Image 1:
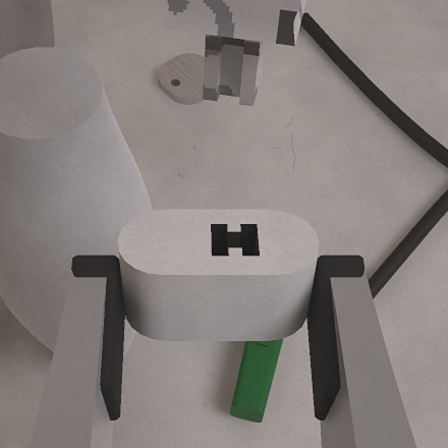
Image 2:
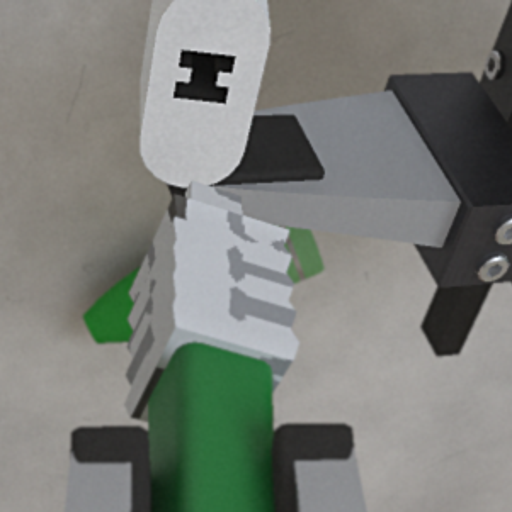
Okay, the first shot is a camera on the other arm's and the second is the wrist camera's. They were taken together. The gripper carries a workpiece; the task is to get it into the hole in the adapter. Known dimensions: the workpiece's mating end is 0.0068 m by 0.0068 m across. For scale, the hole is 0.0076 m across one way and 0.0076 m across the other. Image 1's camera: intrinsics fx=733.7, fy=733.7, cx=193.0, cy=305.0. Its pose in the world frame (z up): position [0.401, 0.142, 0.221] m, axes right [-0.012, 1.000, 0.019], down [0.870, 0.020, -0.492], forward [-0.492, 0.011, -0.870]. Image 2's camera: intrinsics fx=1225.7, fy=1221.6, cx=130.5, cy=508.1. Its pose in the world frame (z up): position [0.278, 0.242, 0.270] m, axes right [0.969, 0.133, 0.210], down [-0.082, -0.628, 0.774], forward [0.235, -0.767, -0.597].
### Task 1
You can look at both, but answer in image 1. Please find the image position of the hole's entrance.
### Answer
[234, 239]
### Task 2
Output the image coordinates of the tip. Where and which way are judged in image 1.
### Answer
[232, 90]
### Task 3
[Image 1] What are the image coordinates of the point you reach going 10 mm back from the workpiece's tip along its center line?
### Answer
[237, 18]
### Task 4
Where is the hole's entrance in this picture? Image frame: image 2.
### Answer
[204, 77]
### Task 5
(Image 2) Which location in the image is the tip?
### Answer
[206, 207]
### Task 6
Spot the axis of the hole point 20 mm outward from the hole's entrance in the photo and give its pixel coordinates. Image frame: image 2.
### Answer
[207, 164]
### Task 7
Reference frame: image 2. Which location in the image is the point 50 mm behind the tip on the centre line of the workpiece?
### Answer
[211, 506]
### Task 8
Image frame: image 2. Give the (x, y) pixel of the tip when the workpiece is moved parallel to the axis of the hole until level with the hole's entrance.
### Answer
[201, 86]
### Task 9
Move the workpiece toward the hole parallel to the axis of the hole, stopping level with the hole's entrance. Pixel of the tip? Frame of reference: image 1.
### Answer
[225, 239]
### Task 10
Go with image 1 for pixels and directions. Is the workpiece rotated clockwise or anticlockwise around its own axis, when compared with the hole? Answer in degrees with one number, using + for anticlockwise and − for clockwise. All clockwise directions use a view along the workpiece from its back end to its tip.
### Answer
-12
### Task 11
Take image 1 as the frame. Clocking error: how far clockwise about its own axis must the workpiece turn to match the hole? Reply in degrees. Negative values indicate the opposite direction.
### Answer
-12
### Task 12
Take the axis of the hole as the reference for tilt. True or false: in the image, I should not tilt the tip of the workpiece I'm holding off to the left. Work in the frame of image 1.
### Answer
True
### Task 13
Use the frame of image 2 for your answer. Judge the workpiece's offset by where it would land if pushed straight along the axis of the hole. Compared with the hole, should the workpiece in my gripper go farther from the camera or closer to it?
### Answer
It should go closer to the camera.
